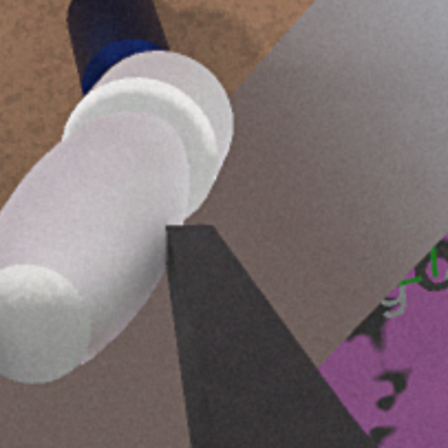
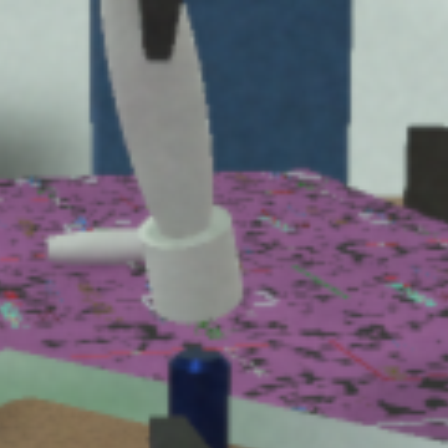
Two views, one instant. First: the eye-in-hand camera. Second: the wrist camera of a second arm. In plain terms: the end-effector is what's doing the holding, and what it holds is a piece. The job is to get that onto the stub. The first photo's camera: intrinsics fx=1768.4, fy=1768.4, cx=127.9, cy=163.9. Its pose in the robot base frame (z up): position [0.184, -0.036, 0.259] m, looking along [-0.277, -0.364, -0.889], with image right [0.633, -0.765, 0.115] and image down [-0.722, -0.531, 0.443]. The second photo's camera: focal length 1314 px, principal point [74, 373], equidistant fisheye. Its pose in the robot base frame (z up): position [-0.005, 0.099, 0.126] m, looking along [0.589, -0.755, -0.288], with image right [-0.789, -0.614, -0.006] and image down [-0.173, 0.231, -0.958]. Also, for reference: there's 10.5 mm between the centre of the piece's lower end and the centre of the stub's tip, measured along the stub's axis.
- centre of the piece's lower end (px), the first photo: [160, 122]
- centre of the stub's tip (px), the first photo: [132, 89]
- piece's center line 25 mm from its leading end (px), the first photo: [127, 173]
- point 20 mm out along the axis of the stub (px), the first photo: [152, 159]
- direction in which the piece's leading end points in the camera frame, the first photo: [0.16, -0.24, 0.96]
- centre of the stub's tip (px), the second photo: [200, 354]
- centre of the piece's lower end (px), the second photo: [199, 299]
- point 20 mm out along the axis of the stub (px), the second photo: [202, 255]
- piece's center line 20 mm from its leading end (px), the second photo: [182, 210]
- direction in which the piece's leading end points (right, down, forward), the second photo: [0.21, 0.82, 0.54]
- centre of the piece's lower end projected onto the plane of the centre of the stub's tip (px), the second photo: [197, 351]
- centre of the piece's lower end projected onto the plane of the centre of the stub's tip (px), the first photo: [149, 87]
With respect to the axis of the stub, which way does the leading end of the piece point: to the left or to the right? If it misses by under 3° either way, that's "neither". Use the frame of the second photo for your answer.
right
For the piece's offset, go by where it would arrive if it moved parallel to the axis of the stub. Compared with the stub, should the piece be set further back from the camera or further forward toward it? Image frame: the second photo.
Further forward
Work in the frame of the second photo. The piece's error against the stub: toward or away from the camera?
Away
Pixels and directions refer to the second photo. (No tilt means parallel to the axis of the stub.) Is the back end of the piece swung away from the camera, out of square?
No
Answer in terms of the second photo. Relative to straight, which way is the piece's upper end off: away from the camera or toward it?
Its upper end is off toward the camera.
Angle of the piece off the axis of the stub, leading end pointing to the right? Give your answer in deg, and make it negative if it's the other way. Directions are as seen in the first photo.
12
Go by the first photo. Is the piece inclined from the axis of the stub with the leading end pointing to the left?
no
